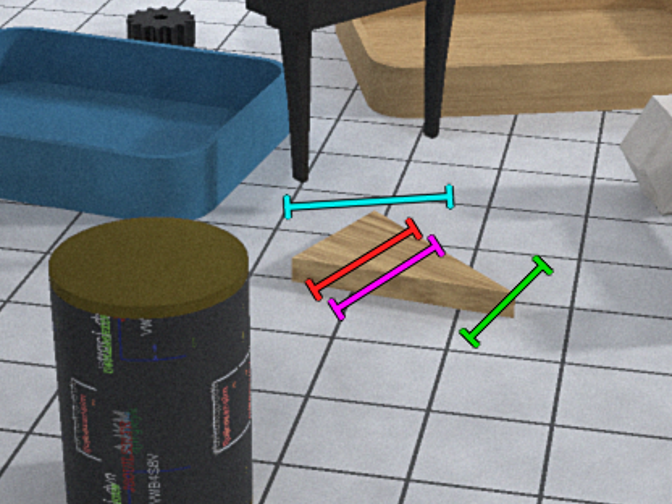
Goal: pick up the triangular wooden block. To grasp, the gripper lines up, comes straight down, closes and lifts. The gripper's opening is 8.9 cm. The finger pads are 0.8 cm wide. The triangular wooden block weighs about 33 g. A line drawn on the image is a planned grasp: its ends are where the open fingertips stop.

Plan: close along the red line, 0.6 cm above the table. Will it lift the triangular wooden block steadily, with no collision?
Yes
